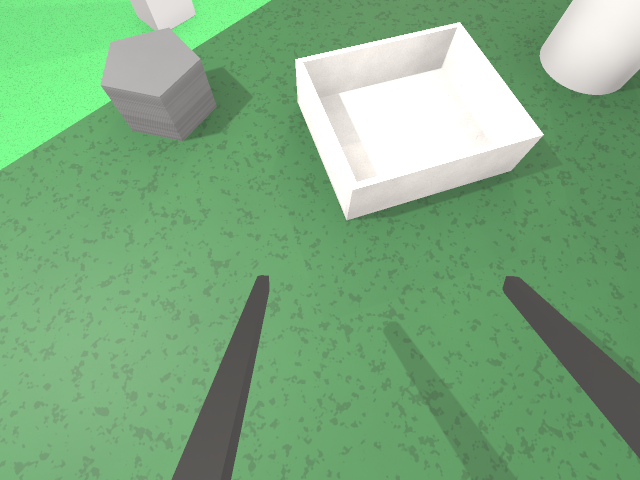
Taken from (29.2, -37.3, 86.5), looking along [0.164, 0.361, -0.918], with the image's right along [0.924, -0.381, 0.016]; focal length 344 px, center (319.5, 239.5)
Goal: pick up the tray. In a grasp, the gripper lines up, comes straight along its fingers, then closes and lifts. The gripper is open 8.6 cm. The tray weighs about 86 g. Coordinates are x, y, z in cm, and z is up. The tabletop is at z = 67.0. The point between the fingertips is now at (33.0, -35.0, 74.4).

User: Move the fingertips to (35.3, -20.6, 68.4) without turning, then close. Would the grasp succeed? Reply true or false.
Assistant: true
